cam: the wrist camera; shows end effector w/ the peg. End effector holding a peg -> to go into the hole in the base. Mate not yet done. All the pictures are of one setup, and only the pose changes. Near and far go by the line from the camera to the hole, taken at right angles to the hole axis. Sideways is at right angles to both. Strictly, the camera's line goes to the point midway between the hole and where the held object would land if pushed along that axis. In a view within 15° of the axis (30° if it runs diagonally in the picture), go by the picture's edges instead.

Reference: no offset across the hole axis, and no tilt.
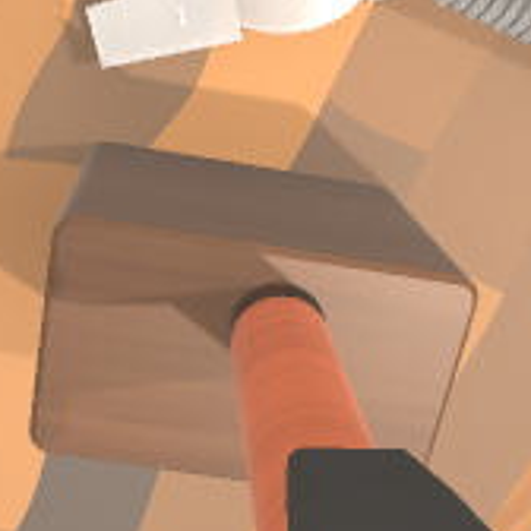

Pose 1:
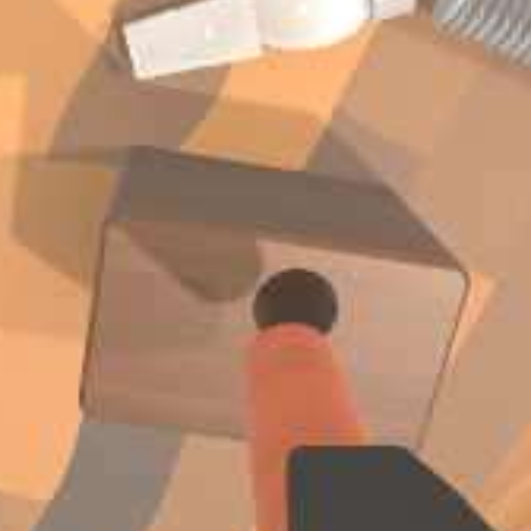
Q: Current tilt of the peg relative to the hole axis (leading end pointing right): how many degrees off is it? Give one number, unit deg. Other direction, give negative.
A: 0

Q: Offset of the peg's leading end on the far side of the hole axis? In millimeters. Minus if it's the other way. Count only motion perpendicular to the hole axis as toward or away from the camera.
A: -1.8

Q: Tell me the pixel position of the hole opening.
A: (295, 309)

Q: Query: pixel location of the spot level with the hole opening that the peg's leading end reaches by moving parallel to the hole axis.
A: (273, 307)

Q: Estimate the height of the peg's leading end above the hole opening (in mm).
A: 29.4

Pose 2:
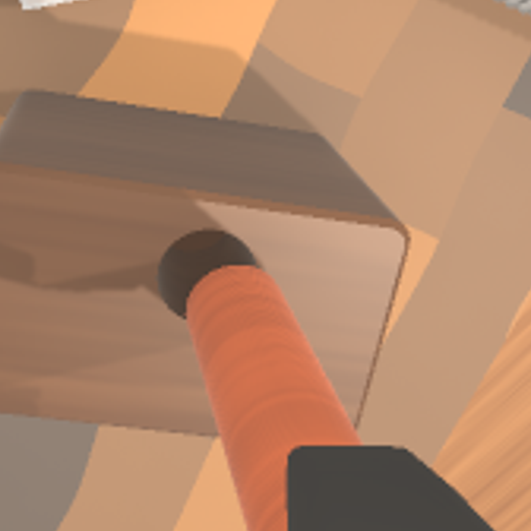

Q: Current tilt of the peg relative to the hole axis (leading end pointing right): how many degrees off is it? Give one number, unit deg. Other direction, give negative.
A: -3

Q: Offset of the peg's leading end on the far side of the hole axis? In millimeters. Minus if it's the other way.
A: +4.2

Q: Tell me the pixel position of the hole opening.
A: (207, 277)

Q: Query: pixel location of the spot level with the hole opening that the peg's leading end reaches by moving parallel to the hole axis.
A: (230, 295)

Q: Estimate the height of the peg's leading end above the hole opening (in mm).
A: 6.7

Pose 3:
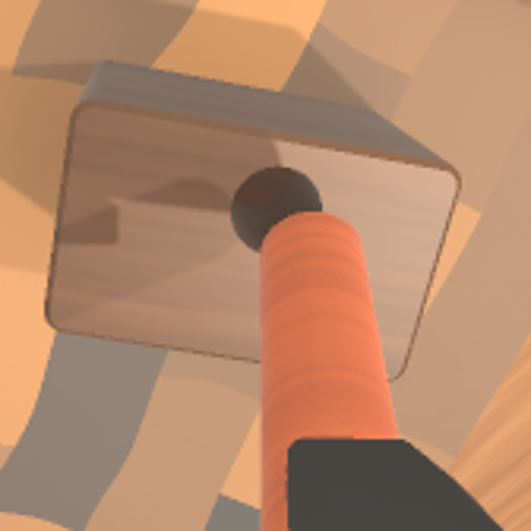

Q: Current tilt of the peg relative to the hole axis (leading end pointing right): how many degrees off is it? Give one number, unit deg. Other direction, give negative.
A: +11

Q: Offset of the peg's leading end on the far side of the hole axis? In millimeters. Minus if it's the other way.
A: +1.1

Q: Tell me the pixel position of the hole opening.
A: (276, 211)

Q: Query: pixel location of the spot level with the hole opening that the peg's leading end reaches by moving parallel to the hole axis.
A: (287, 212)

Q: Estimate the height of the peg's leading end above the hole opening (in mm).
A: 27.5

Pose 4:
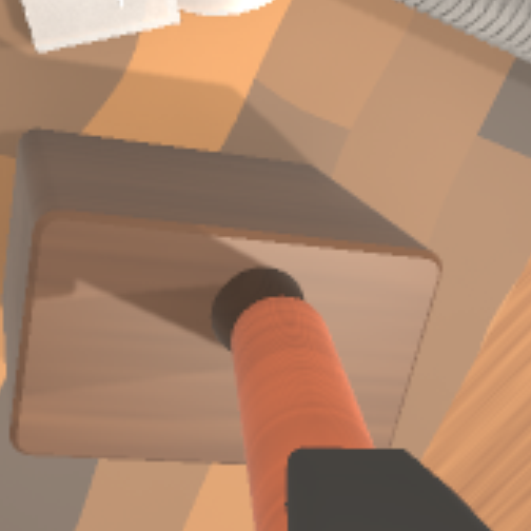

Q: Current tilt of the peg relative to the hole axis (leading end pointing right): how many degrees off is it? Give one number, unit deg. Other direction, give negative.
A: +11

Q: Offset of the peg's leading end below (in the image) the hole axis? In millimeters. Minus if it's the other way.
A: +1.7

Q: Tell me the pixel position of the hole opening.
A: (258, 312)

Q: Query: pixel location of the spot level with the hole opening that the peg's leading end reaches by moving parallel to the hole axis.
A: (264, 321)

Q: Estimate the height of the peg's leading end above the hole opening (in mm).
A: 8.9

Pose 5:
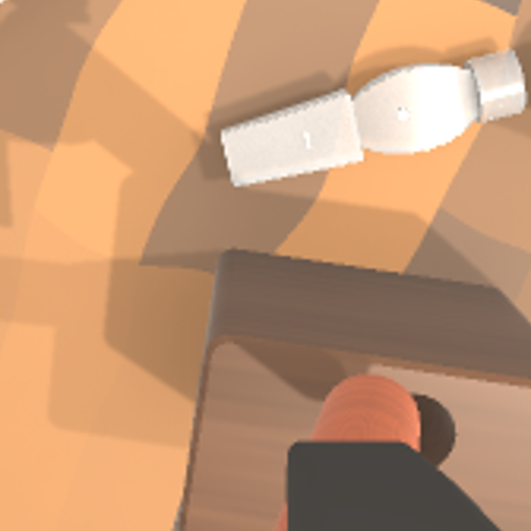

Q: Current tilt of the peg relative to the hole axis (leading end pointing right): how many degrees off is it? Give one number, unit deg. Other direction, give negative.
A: +7

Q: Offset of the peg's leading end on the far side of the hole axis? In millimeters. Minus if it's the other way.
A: -12.9

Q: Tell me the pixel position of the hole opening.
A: (409, 435)

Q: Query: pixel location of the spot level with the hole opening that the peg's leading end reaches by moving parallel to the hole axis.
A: (359, 385)

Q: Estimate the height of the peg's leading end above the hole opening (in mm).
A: 15.5
